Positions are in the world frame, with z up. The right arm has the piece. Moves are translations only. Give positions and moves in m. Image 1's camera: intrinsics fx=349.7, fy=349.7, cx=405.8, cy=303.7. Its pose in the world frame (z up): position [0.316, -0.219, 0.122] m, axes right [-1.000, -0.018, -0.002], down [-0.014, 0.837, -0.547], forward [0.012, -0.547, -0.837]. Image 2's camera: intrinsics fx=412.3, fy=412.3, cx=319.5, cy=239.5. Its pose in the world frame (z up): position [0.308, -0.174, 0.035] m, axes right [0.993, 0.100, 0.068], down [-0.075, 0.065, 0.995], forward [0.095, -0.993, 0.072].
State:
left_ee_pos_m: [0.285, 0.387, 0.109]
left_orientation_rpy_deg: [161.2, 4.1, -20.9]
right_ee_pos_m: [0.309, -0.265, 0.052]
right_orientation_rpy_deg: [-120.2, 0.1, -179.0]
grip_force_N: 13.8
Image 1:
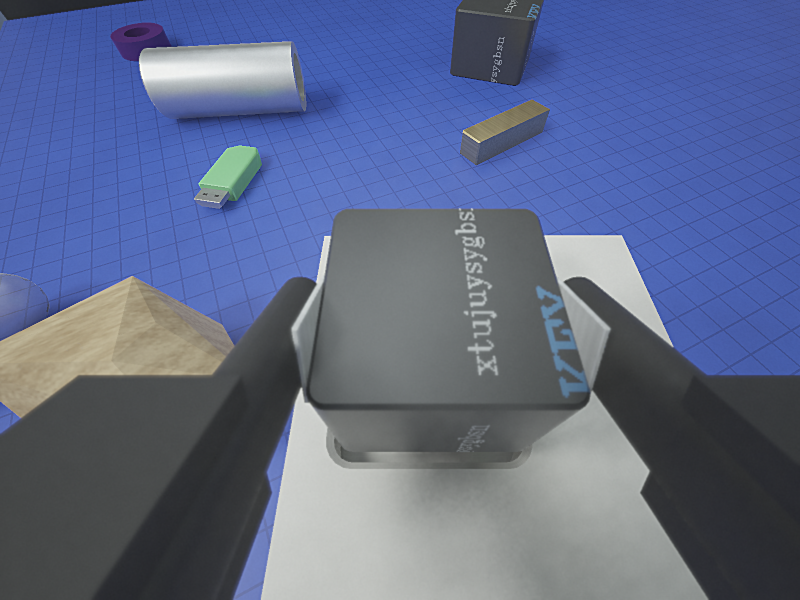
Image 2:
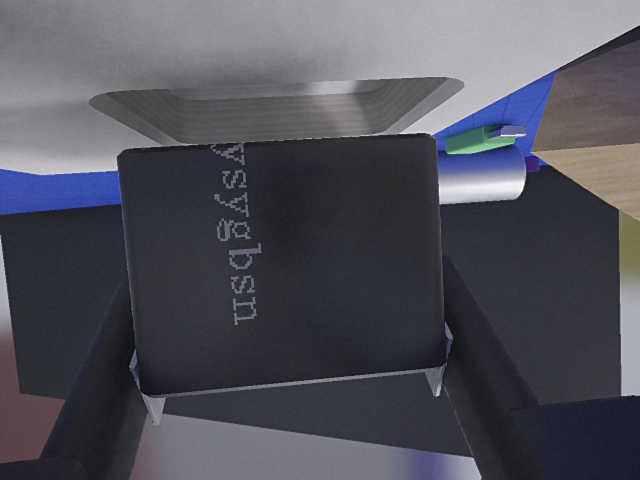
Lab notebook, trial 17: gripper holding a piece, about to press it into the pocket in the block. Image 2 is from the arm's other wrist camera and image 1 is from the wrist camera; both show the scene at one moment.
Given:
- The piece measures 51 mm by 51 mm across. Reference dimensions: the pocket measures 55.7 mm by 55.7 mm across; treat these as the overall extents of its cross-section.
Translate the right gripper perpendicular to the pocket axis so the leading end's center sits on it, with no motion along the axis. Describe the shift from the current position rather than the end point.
[0.001, -0.001, 0.000]

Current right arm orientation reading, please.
[-120.2, 0.1, -179.0]

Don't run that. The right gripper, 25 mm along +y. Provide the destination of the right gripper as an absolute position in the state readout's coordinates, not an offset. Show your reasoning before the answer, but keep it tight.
Now at [0.309, -0.265, 0.052]
Move by [0.000, 0.025, 0.000]
x: 0.309 + 0.000 = 0.309
y: -0.265 + 0.025 = -0.240
z: 0.052 + 0.000 = 0.052
So: [0.309, -0.240, 0.052]
